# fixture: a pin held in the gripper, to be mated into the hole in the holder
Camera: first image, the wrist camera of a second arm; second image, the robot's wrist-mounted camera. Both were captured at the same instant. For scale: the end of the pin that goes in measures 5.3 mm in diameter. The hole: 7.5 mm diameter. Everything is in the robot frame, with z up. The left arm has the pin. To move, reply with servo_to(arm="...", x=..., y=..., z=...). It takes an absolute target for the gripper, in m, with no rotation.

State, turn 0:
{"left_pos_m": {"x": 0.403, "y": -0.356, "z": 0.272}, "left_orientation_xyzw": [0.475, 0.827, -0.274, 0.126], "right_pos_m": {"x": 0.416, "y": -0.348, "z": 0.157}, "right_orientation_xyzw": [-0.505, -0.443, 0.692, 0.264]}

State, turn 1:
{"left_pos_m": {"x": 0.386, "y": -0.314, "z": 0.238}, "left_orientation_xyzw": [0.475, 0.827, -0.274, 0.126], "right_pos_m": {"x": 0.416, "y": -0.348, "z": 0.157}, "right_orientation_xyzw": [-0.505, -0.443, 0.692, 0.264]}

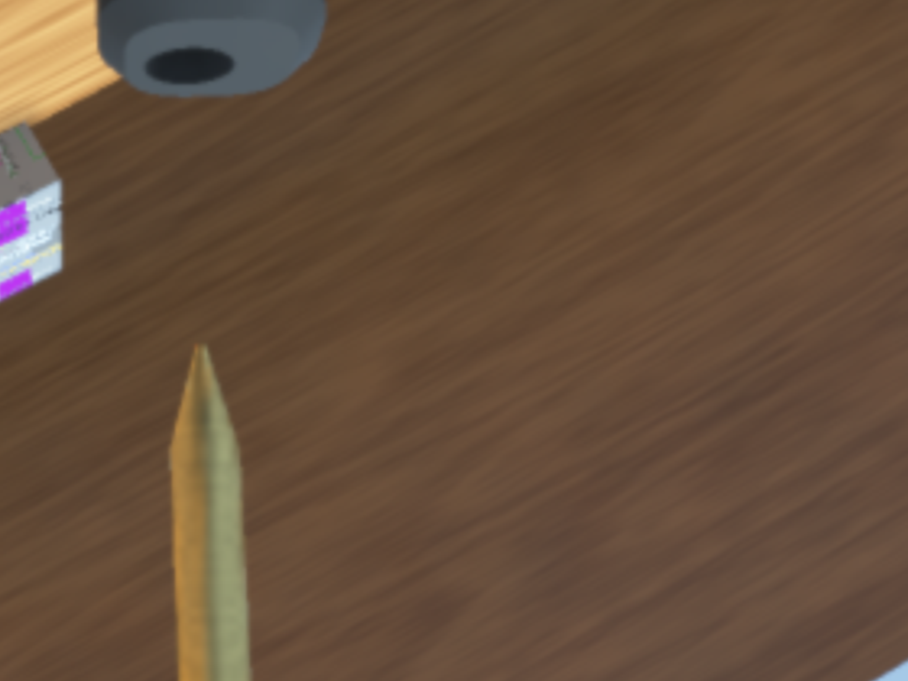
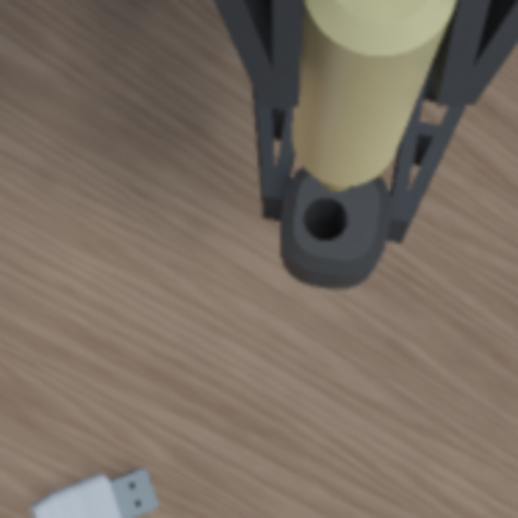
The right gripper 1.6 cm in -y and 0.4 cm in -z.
servo_to(arm="right", x=0.416, y=-0.364, z=0.153)
